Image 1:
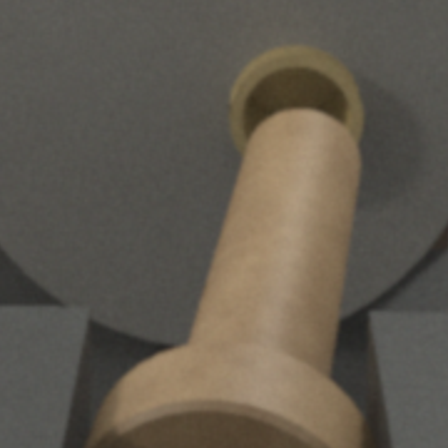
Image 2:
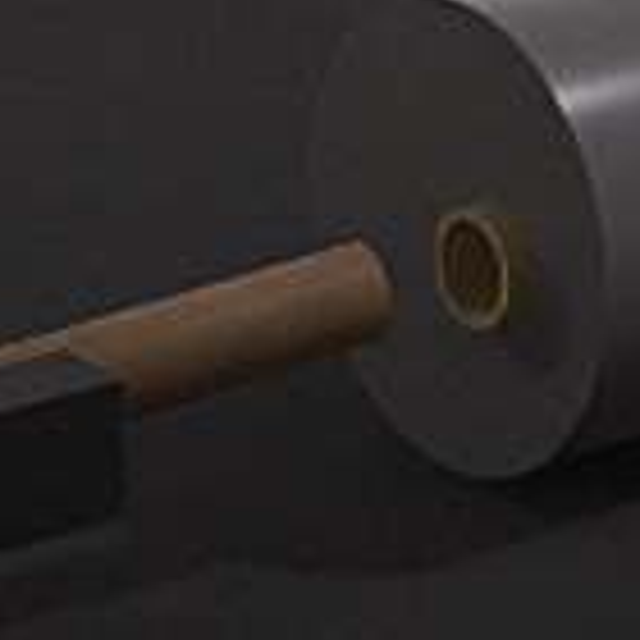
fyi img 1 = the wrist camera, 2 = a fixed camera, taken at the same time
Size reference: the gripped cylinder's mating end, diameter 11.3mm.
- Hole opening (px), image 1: (296,118)
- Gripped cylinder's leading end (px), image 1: (302,162)
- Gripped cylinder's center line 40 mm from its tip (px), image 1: (249,400)
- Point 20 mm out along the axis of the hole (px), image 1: (303,187)
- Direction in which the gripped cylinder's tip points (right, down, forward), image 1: [0.13, -0.28, 0.95]
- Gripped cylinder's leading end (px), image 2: (368,290)
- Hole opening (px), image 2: (470,269)
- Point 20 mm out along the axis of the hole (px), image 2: (330,305)
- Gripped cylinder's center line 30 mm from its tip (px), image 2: (123,367)
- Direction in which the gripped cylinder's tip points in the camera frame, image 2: [0.83, -0.17, 0.53]
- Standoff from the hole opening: 15 mm
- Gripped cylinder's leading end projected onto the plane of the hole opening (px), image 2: (471,264)
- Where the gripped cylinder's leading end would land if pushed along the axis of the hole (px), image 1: (297,113)
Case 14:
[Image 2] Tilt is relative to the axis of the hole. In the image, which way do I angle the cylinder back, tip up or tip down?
Tip down
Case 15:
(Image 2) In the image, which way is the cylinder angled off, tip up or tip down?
Tip up
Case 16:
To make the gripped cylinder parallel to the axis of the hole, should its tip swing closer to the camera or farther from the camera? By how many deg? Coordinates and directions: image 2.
Farther, 9°
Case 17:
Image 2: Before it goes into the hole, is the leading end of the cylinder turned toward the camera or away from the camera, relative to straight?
toward
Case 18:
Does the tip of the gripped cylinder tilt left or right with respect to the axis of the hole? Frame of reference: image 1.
Right
